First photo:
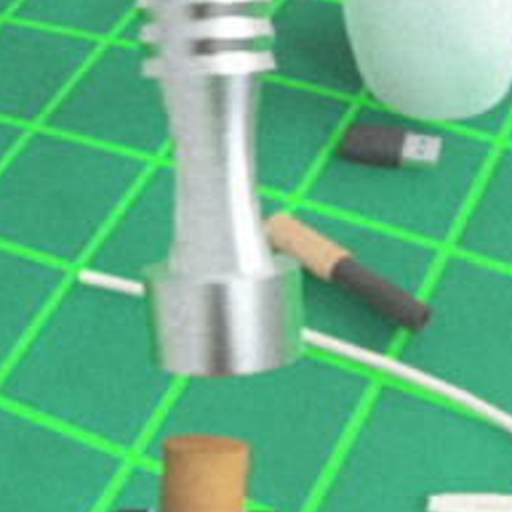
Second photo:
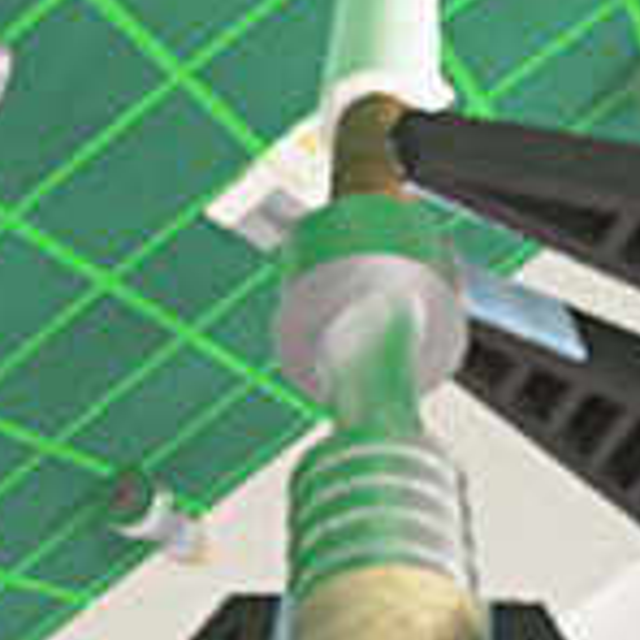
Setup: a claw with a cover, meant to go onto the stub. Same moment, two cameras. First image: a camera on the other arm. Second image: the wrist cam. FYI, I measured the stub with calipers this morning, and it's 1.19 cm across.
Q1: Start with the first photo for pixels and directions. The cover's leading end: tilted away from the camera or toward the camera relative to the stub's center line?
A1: Away
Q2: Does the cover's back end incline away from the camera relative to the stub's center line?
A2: No
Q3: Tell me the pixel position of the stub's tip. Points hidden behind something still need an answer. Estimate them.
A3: [205, 443]
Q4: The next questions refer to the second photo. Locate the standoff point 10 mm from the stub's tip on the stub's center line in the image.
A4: [366, 281]
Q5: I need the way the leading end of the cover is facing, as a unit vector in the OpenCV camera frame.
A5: [-0.03, -0.70, 0.72]
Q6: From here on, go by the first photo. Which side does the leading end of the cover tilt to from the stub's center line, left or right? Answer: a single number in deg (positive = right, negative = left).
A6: +7
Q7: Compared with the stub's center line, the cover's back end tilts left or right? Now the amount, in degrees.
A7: Left, 7°
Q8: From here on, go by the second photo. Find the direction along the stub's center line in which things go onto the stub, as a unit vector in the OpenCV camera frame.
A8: [0.02, -0.56, 0.83]
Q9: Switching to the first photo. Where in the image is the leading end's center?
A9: [225, 354]
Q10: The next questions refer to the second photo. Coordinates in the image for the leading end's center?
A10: [366, 272]
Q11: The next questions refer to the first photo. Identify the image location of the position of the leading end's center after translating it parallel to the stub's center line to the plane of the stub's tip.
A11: [219, 443]
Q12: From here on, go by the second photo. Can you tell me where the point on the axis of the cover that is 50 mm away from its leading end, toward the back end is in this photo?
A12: [381, 573]
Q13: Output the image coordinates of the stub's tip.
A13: [369, 247]
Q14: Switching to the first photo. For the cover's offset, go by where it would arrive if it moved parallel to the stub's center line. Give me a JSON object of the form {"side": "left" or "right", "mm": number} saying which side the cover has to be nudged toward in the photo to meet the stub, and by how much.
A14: {"side": "left", "mm": 2.0}
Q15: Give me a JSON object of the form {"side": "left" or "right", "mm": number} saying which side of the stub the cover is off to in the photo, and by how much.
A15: {"side": "right", "mm": 2.0}
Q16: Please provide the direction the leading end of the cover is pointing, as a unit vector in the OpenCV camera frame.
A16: [0.07, 0.93, 0.37]
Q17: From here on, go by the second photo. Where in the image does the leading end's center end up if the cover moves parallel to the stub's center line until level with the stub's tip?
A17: [369, 230]
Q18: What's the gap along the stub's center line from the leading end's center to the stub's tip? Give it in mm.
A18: 12.6 mm
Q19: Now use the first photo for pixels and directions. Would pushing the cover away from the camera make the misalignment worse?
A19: Yes
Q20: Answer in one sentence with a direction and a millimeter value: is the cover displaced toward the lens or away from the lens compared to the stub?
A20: It is displaced 1.1 mm away from the lens.
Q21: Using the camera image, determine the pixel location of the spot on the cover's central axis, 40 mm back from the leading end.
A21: [207, 62]
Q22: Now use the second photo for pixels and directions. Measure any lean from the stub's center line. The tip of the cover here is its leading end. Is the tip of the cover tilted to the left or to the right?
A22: The tip is tilted to the left.
